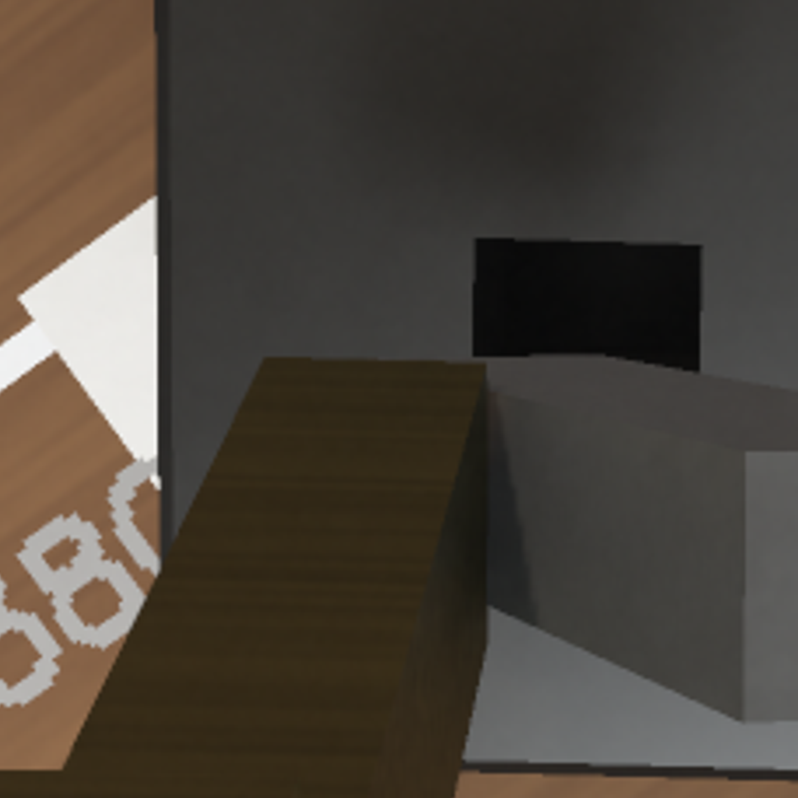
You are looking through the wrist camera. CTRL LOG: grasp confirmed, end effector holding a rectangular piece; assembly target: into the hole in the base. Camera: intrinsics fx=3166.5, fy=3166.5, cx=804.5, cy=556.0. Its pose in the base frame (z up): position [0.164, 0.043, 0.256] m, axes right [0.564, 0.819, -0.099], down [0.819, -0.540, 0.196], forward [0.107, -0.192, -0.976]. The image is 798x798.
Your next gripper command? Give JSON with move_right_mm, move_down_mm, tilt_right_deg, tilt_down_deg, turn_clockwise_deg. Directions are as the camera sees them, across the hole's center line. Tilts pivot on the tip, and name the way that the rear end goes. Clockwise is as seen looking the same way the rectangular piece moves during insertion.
{"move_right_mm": 4.3, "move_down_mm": -3.0, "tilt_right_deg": -21, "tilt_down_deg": 4, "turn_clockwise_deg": 0}

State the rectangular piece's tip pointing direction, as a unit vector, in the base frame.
[-0.21, -0.42, -0.88]

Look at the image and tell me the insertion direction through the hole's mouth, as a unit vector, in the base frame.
[-0.07, -0.09, -0.99]

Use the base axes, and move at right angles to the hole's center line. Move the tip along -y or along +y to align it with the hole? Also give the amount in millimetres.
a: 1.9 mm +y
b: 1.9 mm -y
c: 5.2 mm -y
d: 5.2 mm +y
d

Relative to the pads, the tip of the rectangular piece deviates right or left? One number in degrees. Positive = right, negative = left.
-21.0
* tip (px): (478, 448)
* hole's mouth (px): (586, 323)
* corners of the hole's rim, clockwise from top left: (473, 237), (702, 244), (698, 407), (471, 400)
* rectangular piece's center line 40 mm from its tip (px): (736, 525)
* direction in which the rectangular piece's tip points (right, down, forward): [-0.37, -0.12, 0.92]
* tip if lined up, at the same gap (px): (557, 394)
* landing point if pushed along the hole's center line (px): (520, 369)
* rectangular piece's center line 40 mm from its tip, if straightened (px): (397, 605)
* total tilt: 21.5°
